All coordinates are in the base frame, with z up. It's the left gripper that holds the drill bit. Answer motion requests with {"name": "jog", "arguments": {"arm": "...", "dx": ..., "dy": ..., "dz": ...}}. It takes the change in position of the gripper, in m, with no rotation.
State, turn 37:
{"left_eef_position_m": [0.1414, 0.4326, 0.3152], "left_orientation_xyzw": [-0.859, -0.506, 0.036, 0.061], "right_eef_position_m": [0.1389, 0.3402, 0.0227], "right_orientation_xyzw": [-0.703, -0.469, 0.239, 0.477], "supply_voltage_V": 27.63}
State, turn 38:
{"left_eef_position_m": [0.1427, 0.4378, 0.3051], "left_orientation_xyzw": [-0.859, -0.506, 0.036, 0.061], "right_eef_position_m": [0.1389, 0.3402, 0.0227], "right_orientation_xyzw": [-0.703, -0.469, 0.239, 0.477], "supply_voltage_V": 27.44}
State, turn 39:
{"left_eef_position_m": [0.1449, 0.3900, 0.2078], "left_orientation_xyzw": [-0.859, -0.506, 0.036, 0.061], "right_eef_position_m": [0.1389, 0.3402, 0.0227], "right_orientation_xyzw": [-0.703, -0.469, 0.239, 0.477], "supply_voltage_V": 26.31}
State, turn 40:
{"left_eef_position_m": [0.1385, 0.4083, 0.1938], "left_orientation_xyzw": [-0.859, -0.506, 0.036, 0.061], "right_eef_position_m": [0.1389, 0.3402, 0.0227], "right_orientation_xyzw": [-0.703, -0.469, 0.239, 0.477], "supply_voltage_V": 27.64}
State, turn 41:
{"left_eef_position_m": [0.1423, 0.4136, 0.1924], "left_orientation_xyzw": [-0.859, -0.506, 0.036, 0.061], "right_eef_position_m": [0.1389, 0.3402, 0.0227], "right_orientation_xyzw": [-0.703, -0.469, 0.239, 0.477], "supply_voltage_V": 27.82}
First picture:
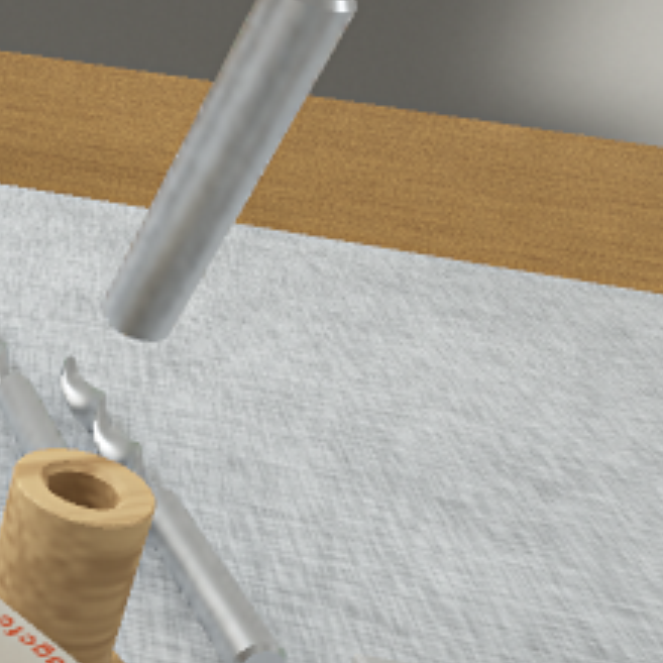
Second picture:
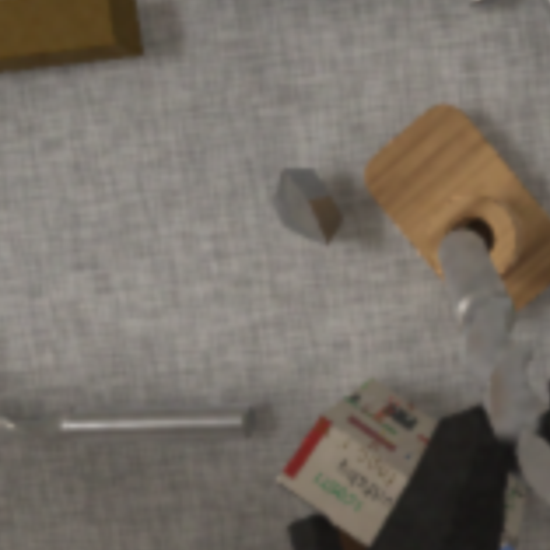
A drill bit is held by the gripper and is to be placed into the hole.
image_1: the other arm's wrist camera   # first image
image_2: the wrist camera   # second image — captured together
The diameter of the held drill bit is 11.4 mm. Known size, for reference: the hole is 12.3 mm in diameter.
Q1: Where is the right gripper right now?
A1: [0.1389, 0.3402, 0.0227]

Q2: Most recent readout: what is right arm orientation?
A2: [-0.703, -0.469, 0.239, 0.477]

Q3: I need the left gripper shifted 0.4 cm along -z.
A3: {"name": "jog", "arguments": {"arm": "left", "dx": 0.0000, "dy": 0.0000, "dz": -0.0040}}

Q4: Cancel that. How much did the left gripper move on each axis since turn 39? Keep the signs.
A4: [-0.0026, 0.0236, -0.0154]
